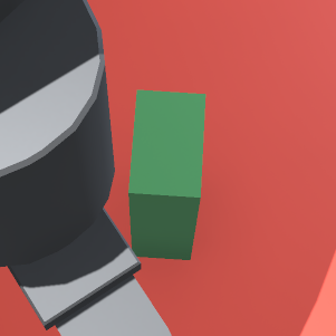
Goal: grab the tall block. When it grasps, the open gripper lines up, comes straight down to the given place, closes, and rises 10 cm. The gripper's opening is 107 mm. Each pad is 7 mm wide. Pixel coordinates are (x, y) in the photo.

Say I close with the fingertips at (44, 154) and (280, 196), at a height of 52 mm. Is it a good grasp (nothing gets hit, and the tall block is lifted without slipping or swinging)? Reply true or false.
true
